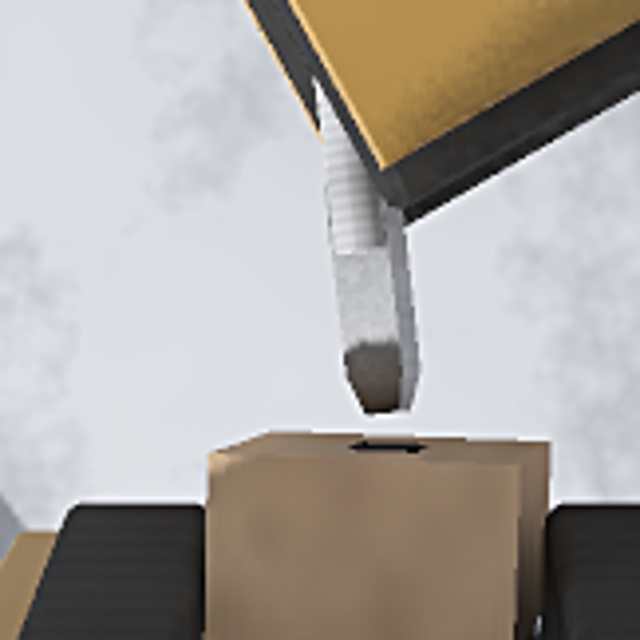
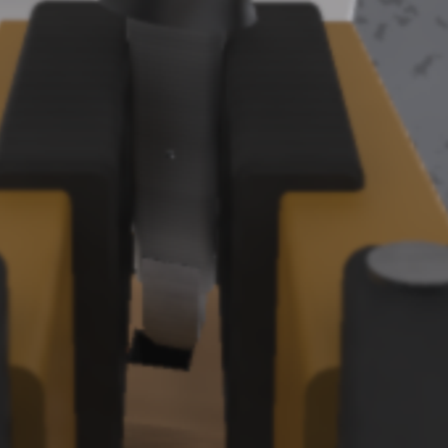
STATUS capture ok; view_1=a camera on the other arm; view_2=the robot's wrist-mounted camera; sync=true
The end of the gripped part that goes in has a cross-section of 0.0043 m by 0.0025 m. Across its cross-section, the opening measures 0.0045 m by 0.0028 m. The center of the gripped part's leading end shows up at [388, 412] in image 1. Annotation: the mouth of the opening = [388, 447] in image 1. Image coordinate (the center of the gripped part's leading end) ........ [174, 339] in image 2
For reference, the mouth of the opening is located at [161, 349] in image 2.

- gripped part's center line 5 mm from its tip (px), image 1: [375, 298]
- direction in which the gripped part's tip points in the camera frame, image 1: [0.11, 0.99, 0.12]
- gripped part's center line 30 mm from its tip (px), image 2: [175, 39]
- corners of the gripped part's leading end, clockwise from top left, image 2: [160, 328], [193, 335], [188, 350], [155, 343]
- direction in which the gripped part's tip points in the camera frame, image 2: [0.00, 0.71, 0.70]
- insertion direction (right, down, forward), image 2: [0.08, 0.61, 0.79]
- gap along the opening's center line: 1.4 mm
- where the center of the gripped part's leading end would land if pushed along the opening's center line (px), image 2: [175, 349]
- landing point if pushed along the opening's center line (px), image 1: [387, 445]
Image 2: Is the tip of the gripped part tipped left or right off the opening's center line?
left
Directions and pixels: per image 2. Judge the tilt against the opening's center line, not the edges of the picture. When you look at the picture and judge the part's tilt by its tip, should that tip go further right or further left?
The tip should go further right.
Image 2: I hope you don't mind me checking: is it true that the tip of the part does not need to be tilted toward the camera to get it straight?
Yes
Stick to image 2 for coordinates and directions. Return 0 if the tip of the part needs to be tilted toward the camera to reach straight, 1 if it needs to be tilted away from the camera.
1
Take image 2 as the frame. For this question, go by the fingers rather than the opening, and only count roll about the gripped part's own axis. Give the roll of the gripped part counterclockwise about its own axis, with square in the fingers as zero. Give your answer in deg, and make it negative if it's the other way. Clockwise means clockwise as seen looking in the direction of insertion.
-14
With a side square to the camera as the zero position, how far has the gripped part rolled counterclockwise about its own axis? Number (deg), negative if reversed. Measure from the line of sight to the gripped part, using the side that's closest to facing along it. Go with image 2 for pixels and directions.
-14
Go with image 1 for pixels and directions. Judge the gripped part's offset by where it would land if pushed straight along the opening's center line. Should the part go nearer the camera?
Yes
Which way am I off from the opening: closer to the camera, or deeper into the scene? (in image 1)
Deeper into the scene.
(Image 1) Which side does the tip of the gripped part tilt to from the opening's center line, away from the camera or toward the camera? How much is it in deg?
toward, 4 degrees
